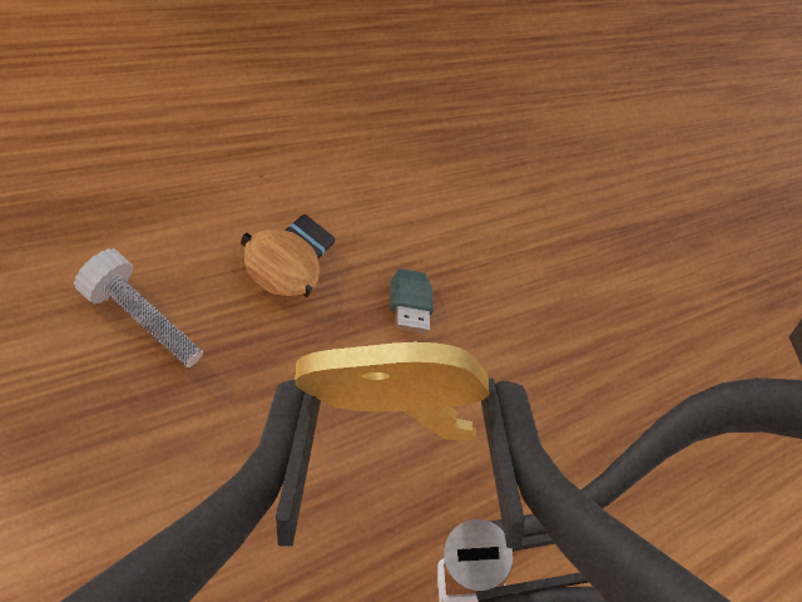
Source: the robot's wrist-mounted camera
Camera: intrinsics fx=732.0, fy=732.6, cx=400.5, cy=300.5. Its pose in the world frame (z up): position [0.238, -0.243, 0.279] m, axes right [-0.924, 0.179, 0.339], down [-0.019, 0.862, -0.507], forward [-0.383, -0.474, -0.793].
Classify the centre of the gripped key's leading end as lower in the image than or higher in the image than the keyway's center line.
Higher
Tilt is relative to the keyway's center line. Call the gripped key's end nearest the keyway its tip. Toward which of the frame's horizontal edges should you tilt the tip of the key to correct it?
Toward the bottom edge
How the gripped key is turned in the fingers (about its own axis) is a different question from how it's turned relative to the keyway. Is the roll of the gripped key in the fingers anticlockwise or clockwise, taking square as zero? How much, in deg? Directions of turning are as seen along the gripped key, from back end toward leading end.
0°
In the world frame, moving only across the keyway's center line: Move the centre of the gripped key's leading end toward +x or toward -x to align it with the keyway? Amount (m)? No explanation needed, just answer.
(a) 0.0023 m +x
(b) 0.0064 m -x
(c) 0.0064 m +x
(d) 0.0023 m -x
a
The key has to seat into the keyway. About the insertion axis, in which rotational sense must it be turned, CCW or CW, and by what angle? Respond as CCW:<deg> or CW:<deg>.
CCW:5
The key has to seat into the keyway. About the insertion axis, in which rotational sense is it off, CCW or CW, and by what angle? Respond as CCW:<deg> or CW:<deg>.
CW:5
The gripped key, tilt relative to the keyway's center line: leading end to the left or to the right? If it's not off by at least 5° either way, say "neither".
Right
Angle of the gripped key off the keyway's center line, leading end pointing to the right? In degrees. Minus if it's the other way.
16
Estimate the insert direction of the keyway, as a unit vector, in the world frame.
[-0.39, 0.00, -0.92]
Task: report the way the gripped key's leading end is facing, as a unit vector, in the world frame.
[-0.64, -0.06, -0.77]
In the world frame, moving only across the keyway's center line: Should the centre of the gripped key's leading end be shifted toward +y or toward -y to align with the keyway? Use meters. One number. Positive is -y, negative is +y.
-0.0232
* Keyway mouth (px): (478, 554)
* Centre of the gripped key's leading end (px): (465, 436)
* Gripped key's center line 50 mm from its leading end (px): (386, 374)
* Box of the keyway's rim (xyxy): [457, 546, 499, 561]
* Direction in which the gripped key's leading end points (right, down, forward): [0.32, 0.35, 0.88]
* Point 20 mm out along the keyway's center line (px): (483, 534)
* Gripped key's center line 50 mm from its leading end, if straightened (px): (475, 333)
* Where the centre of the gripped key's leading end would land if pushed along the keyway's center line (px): (465, 442)
